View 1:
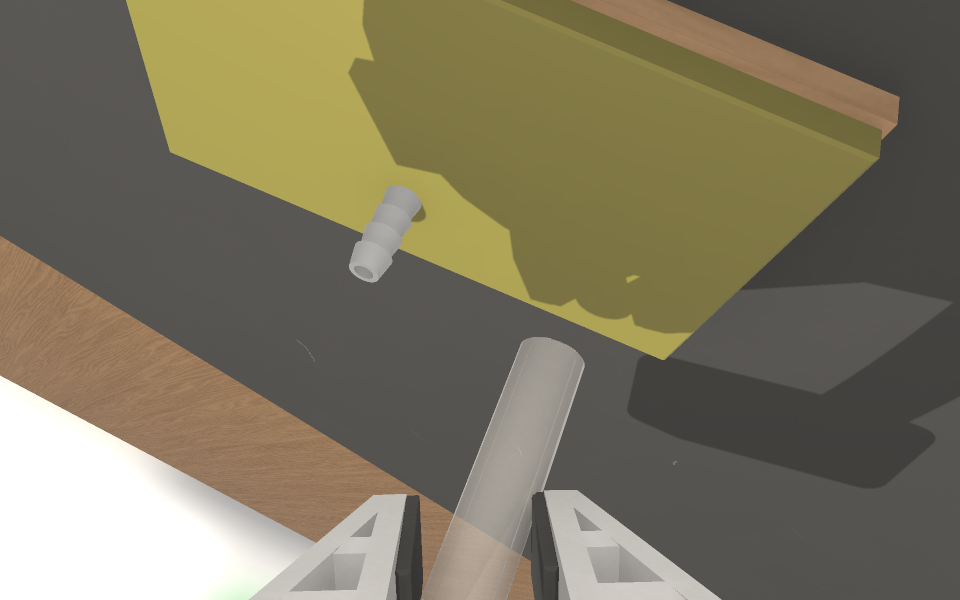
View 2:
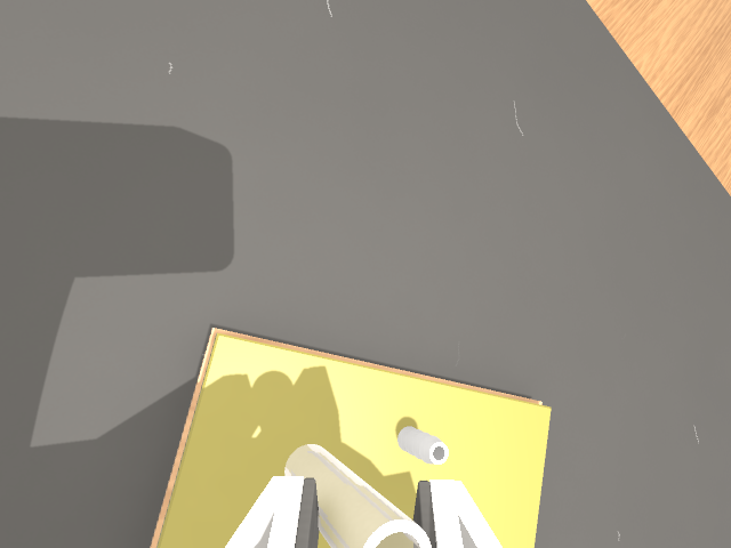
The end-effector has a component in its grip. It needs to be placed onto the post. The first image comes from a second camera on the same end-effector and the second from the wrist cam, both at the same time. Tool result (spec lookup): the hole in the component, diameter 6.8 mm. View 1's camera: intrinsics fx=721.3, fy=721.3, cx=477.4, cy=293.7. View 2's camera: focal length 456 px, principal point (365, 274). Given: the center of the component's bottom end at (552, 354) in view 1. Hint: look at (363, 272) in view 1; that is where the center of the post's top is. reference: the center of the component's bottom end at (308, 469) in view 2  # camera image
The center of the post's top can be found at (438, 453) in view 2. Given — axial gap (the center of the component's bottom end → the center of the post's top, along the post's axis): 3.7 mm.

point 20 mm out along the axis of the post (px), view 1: (303, 383)
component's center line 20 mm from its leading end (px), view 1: (506, 482)
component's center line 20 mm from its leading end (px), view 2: (340, 503)
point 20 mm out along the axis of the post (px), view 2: (492, 479)
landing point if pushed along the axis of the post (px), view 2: (304, 464)
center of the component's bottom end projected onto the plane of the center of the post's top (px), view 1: (560, 333)
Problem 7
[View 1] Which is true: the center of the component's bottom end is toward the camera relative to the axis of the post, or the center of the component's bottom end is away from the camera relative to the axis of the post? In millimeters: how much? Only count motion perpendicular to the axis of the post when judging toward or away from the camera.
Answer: 7 mm toward
